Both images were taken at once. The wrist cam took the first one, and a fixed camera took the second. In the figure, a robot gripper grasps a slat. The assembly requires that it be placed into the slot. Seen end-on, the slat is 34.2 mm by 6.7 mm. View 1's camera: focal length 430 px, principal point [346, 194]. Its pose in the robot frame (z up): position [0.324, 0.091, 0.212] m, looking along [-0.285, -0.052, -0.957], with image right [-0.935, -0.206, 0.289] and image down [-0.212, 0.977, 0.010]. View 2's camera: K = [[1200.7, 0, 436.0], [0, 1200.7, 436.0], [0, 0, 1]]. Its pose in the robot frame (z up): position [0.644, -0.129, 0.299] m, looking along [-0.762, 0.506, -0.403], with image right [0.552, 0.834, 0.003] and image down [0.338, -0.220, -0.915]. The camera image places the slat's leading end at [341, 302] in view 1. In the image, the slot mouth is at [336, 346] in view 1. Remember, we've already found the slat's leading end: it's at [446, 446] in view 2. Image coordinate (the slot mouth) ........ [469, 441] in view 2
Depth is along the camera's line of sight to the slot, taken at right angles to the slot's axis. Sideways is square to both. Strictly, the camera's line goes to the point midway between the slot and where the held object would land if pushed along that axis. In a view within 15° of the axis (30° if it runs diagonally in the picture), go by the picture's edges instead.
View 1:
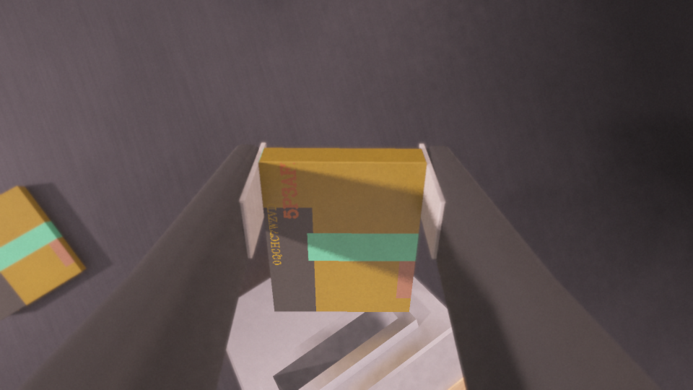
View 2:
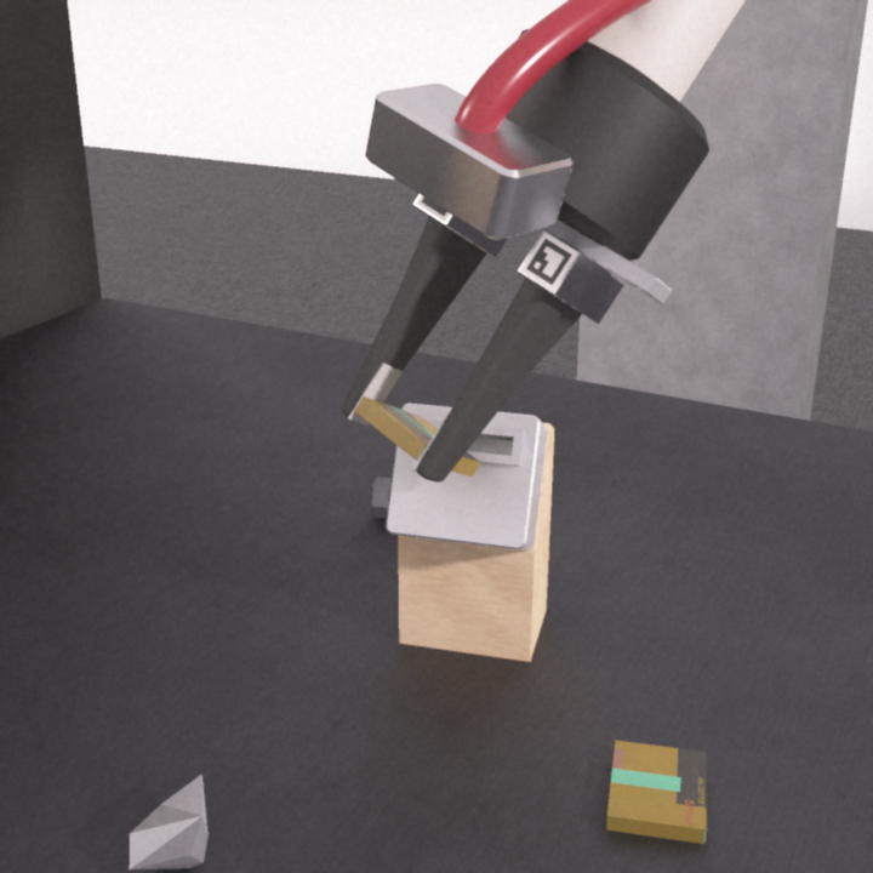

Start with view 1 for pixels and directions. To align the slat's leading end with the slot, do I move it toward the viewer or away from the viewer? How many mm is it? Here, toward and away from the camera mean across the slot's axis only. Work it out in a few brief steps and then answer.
View 1: leading end at [341, 302], slot at [336, 346]
View 2: leading end at [446, 446], slot at [469, 441]
Let g be the gap along the axis, d the offset away from view 1's camera, and s the offset to the right in view 1
s ≈ 6.5 mm
In view 1 it looks 8.7 mm out along the axis: 0.57 g + 0.82 d - 0.04 s = 8.7
In view 2 it looks 6.5 mm across the axis (down is positive): 0.94 d + 0.34 s = 6.5
Solving: g = 9.2 mm, d = 4.6 mm
So: 4.6 mm toward
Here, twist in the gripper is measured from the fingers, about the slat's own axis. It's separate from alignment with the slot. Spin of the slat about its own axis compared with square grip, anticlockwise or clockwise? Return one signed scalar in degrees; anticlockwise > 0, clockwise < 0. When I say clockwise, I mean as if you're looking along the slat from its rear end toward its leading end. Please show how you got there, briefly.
Across its leading end, its midline runs from [276, 302] to [407, 302]
Square in the fingers, that would run from [276, 302] to [407, 302]
So it's rolled about 0°
So: 0
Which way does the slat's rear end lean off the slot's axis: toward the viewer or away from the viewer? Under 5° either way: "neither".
neither
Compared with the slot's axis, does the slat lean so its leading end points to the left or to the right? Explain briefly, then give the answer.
Leading end at [341, 302]
30 mm back along its center line: [342, 205]
If it were straight, that would be at [304, 221]
The difference has a component of 41.8 px to the right
At about 4.52 px/mm, that's 41.8 / 4.52 = 9.2 mm
Its rear end leans asin(9.2 / 30) = 18° that way, so its leading end points to the left
So: left
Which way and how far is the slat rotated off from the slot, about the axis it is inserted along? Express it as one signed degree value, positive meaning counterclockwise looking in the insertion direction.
-29°
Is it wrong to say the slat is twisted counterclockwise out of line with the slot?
Yes
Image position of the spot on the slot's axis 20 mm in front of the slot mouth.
[312, 302]
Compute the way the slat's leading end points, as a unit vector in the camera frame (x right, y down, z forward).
[-0.01, 0.85, 0.52]
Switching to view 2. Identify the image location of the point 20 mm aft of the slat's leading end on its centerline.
[421, 438]
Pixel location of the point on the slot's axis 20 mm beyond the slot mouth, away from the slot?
[460, 435]
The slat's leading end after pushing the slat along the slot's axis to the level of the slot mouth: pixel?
[451, 449]
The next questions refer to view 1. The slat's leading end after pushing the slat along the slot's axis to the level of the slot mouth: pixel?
[351, 322]
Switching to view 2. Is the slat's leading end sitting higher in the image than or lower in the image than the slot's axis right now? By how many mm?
2.8 mm lower
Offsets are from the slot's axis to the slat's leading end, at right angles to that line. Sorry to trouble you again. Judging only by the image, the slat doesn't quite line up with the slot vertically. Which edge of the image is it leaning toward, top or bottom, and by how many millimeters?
Bottom, 2.8 mm
